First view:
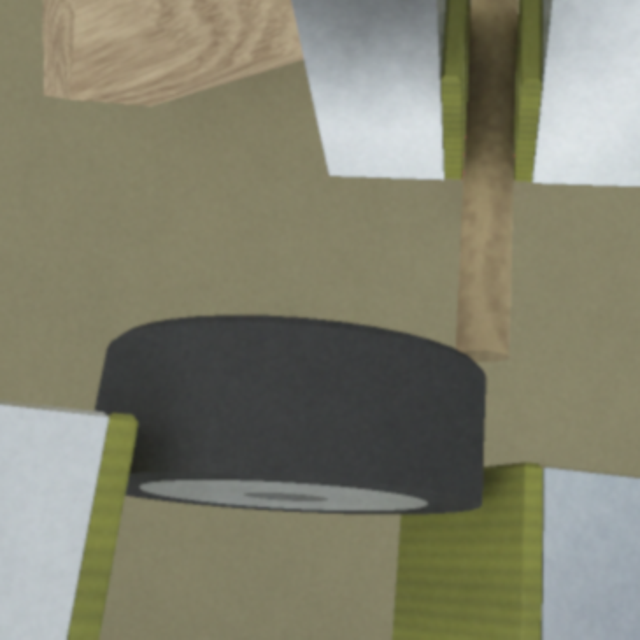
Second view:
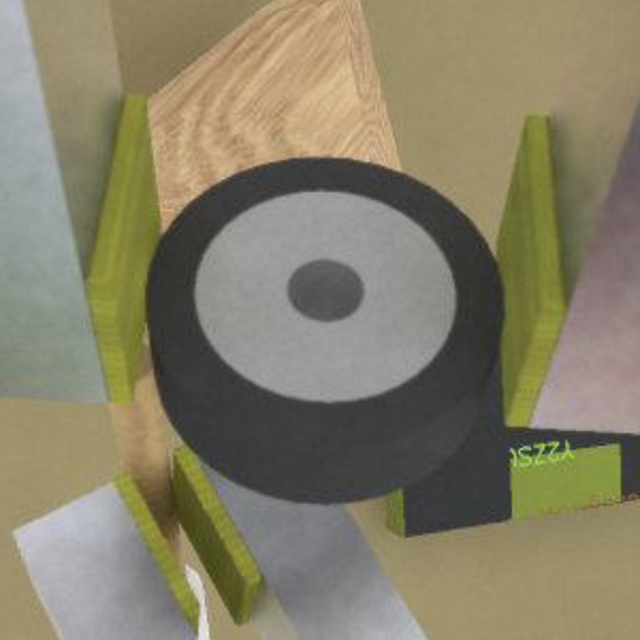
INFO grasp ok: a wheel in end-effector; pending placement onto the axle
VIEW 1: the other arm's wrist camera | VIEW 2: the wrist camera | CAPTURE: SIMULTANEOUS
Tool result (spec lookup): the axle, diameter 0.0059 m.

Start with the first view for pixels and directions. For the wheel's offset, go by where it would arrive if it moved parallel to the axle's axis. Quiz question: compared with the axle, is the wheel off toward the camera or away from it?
Toward it
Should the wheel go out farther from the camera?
Yes
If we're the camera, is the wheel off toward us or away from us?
toward us
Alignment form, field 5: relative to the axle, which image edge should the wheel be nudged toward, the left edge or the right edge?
Right edge
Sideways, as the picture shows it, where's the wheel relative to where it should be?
Too far left
